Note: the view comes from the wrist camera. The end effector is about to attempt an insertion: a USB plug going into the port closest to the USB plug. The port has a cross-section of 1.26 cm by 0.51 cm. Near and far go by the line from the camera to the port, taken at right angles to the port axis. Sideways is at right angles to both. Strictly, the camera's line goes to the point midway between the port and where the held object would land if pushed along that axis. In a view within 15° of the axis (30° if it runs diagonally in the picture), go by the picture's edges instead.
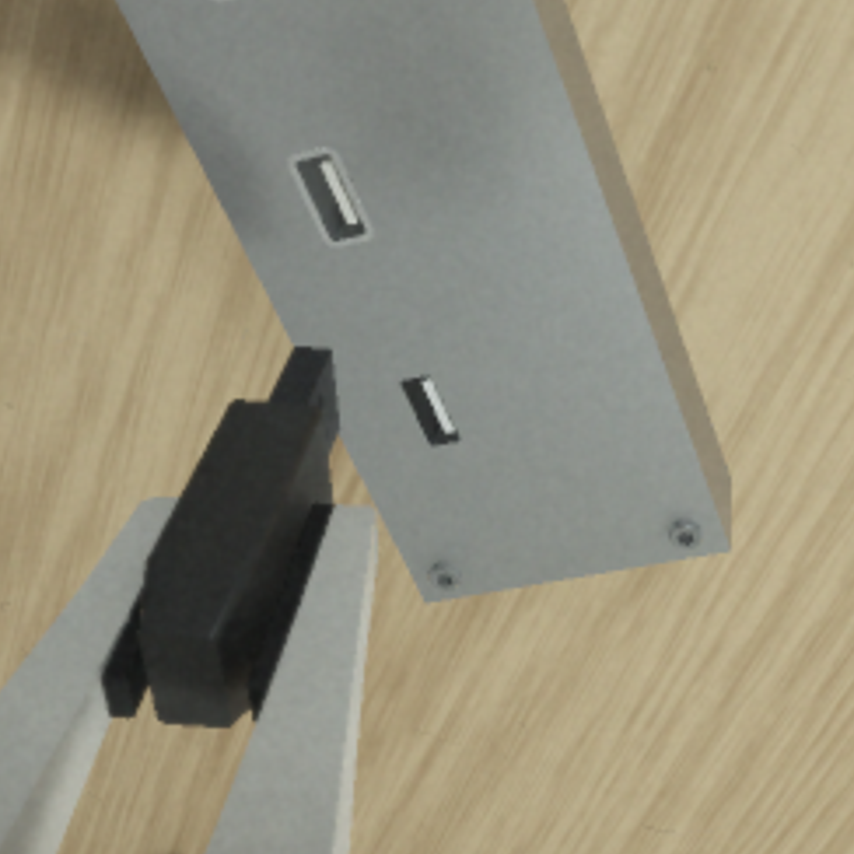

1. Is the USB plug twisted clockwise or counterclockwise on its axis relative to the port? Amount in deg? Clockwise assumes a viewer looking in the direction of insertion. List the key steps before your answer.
Across its leading end, its midline runs from (298, 386) to (336, 388)
Matched to the port, that would run from (300, 390) to (335, 383)
So it's rolled about 18° clockwise
Answer: Clockwise, 18°

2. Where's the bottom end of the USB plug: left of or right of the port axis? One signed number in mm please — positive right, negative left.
8.4

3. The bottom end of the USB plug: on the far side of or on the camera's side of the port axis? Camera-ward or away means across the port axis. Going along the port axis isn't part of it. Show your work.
Leading end at (317, 387), port at (331, 198)
Gap along the axis ≈ 25.9 mm
Pushed straight in, it lands at (372, 261)
Its miss has a component of 40.6 px away from the camera
Scale that way ≈ 6.21 px/mm
Offset = 40.6 / 6.21 = 6.5 mm
Answer: Far side

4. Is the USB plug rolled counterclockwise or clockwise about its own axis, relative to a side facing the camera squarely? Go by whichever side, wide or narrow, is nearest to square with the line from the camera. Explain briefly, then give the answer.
Across its leading end, its midline runs from (298, 386) to (336, 388)
Square to the camera, that would run from (299, 380) to (335, 394)
So it's rolled about 24° counterclockwise
Answer: Counterclockwise
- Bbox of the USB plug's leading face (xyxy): [293, 344, 341, 428]
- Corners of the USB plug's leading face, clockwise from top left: (293, 344), (332, 347), (341, 428), (303, 425)
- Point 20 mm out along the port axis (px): (284, 287)
